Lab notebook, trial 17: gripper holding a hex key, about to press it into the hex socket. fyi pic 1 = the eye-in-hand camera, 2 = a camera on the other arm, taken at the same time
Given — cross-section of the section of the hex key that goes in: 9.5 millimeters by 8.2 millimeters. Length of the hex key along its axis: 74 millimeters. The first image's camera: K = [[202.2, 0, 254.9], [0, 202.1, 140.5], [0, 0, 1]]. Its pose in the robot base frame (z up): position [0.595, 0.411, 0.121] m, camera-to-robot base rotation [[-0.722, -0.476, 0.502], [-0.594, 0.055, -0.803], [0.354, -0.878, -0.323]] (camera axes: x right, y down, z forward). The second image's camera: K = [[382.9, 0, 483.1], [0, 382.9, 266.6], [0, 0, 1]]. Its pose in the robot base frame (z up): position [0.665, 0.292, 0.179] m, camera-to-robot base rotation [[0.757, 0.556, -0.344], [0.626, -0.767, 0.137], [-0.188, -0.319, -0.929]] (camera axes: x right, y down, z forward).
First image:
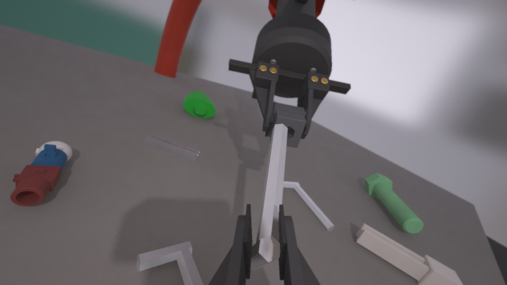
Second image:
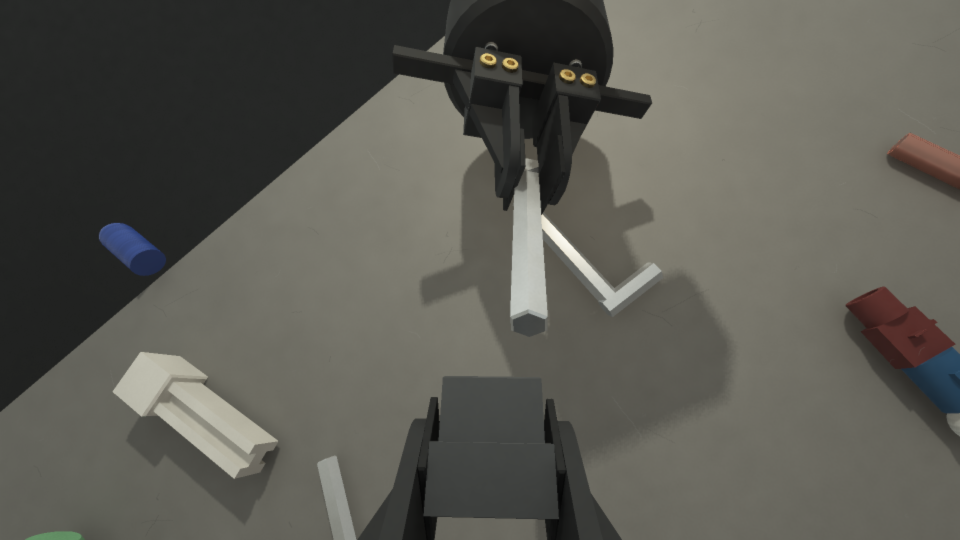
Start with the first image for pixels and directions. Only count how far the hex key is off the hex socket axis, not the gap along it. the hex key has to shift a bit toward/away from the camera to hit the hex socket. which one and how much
away, 10.3 mm
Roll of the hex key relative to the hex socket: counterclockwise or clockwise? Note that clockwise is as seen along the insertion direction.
clockwise
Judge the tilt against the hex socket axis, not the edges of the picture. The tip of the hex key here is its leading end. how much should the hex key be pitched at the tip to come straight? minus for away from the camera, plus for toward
-17.8°
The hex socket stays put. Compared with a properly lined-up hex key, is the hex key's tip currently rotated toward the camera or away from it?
The tip is rotated 17.8° toward the camera.
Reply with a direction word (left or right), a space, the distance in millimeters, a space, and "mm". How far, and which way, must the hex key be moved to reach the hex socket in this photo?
right 4.3 mm
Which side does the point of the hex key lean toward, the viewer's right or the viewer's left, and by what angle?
The viewer's right, 11.2°
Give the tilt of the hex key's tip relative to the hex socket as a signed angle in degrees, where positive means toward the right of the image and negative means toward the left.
+11.2°
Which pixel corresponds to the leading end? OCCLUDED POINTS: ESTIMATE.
(280, 128)
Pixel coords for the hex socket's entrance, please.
(287, 132)
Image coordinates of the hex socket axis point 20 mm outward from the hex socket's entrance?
(291, 147)
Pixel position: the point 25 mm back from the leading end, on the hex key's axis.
(276, 160)
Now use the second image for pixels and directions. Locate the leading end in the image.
(529, 325)
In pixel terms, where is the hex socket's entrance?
(491, 386)
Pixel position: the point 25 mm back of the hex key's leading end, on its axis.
(527, 254)
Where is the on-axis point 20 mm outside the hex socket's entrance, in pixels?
(492, 304)
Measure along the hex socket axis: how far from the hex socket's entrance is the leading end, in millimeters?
11.9 mm
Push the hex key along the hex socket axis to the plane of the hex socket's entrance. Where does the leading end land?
(531, 379)
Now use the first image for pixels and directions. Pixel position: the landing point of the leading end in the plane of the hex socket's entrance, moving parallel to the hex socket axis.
(279, 120)
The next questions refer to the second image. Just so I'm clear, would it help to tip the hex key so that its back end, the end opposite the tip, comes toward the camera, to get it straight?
Yes
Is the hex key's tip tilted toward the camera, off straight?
Yes.
